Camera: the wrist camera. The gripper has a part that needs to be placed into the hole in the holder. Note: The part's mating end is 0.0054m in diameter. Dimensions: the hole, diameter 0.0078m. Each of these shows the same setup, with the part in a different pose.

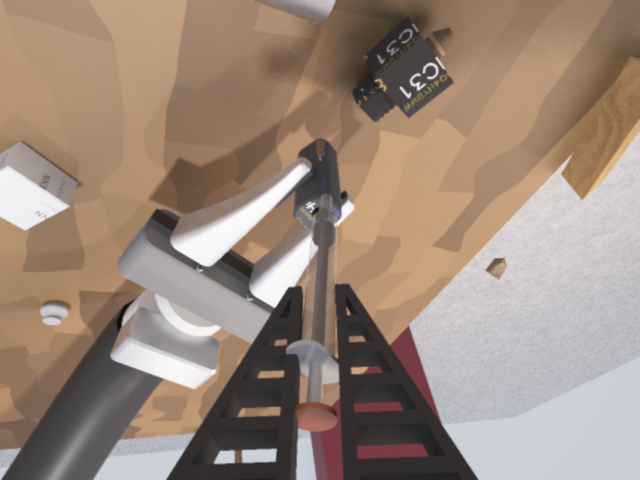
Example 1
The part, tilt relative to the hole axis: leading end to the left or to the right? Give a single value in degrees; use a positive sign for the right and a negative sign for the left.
3

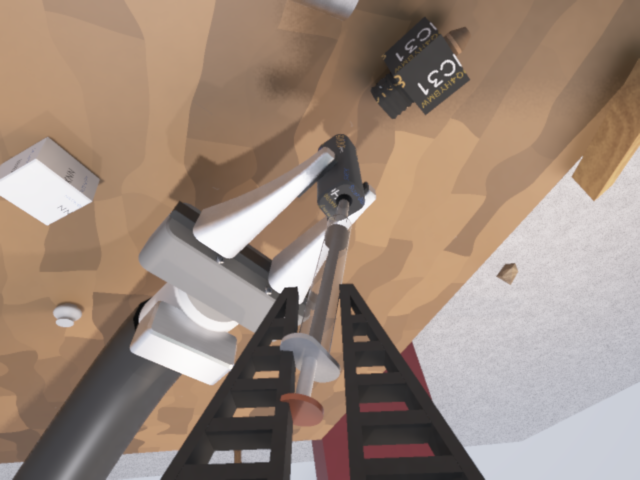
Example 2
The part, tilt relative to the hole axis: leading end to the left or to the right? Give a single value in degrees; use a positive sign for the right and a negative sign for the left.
9

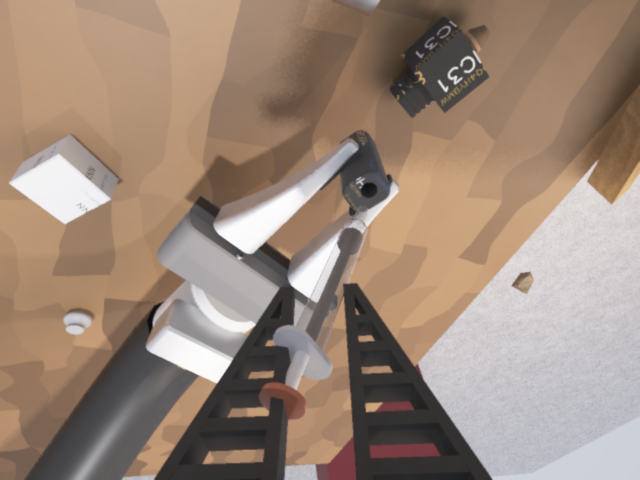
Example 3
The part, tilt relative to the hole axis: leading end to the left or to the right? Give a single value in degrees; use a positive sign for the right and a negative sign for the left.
16

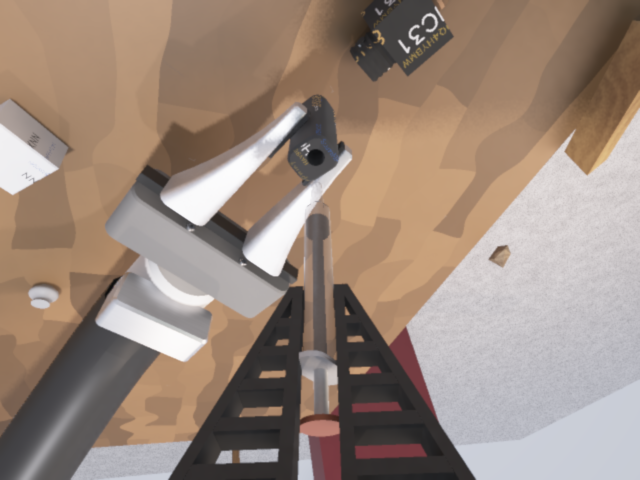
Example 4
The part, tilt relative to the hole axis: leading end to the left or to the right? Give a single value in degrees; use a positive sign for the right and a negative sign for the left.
-1
